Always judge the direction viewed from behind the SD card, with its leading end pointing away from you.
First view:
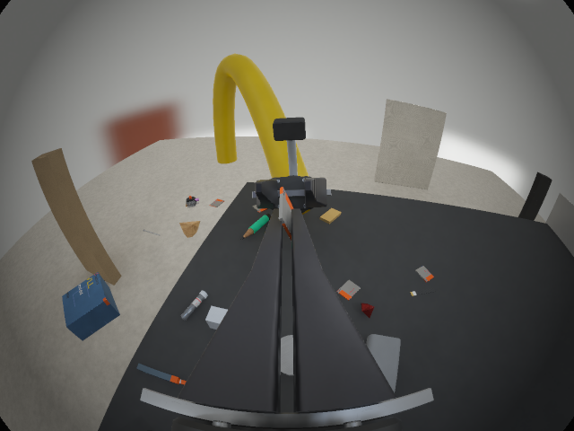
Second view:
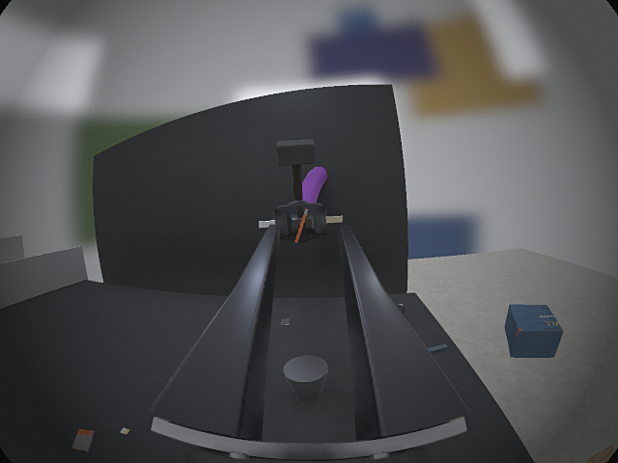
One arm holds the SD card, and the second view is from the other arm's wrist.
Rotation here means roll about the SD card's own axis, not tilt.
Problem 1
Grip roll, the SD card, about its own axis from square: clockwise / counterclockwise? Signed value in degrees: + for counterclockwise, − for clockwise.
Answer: 22
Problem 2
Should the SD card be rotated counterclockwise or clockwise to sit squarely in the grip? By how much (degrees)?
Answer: Clockwise, 22 degrees
